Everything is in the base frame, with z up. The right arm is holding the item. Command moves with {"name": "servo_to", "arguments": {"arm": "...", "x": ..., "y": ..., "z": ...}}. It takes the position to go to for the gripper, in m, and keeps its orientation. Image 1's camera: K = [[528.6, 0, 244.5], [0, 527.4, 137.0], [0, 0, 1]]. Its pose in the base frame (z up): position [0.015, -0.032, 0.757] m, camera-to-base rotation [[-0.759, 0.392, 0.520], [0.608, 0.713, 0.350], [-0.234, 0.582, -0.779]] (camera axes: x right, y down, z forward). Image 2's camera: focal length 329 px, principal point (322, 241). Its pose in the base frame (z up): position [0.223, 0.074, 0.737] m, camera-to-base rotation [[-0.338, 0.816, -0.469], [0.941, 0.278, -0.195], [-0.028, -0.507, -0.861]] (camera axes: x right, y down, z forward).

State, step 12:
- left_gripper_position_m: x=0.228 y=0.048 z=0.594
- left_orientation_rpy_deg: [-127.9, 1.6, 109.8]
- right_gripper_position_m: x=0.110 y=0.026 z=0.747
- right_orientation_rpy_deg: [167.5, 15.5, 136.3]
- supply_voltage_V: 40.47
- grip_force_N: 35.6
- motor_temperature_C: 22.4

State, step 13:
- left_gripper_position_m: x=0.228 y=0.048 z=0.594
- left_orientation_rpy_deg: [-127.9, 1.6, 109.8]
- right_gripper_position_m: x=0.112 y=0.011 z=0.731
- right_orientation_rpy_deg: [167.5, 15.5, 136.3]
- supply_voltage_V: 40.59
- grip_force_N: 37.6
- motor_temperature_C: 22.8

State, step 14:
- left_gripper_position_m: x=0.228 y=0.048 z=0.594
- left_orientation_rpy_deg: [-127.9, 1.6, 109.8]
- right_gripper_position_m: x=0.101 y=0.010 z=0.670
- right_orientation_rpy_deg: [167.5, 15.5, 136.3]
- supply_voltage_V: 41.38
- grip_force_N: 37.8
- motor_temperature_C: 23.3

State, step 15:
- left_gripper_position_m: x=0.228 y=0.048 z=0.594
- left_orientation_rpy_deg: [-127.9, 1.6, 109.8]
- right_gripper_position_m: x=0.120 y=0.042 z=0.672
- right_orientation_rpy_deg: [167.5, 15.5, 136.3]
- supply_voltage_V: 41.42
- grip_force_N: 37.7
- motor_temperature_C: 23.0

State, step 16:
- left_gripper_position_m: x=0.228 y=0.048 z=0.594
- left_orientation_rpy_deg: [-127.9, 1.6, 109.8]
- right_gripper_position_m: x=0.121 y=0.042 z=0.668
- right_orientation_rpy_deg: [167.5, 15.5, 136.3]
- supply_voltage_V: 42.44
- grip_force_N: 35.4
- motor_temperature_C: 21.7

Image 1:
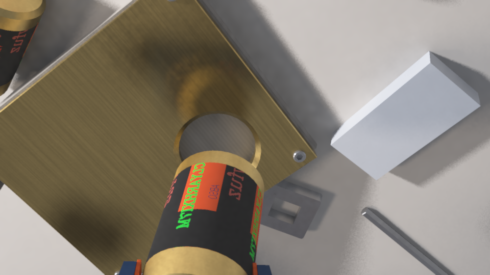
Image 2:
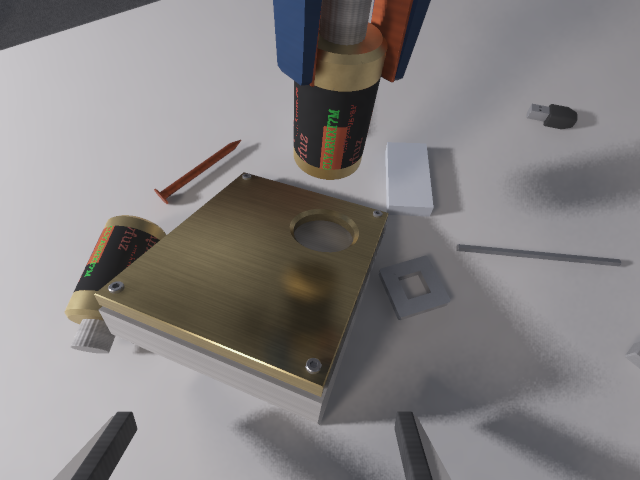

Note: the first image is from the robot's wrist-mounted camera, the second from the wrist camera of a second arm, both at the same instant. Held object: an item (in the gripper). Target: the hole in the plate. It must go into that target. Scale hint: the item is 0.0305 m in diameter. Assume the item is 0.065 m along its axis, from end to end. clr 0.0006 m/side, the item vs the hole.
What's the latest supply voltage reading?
42.44 V
